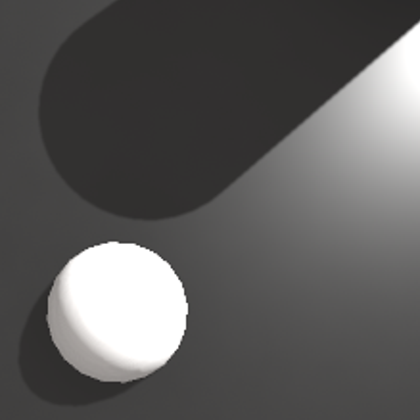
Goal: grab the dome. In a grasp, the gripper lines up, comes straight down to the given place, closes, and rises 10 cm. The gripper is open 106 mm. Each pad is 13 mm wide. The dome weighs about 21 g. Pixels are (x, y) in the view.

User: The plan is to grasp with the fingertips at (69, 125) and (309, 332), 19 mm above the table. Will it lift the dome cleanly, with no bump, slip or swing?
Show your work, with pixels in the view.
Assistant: Way in: clear.
Between the pads: nothing. They close 13 mm to the side of it.
Answer: No
